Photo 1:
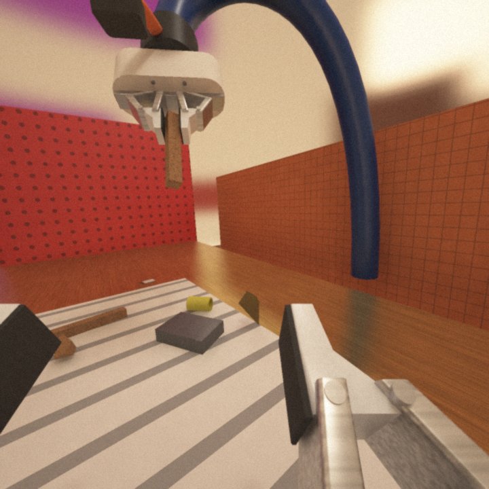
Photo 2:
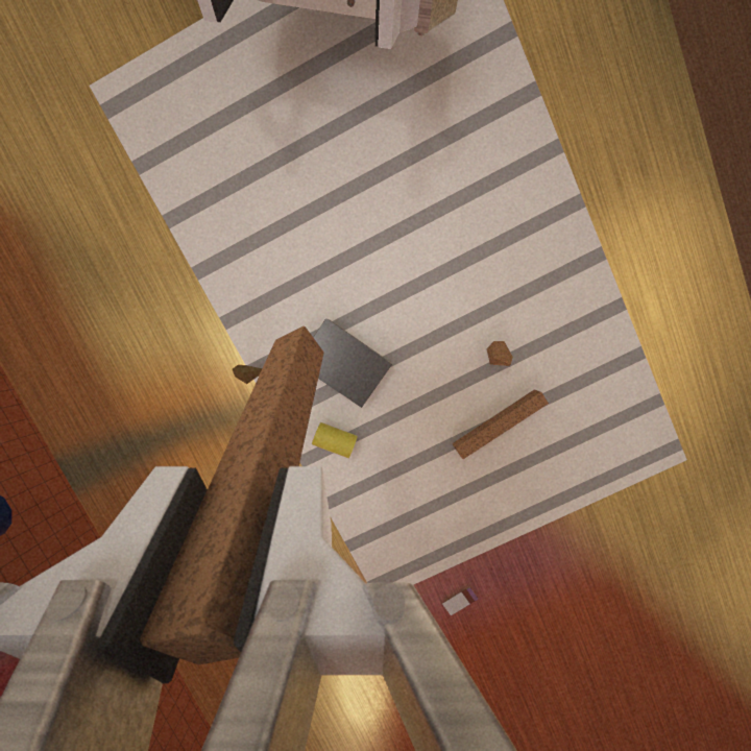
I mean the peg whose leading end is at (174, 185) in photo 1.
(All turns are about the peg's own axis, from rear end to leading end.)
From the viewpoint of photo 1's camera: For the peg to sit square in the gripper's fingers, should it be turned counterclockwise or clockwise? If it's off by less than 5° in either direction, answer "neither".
Counterclockwise
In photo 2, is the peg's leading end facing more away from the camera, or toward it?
Away
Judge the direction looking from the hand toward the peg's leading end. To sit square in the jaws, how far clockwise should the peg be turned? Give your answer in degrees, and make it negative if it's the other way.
28
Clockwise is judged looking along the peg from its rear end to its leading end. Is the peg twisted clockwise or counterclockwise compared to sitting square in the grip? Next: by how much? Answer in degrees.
Counterclockwise, 28°
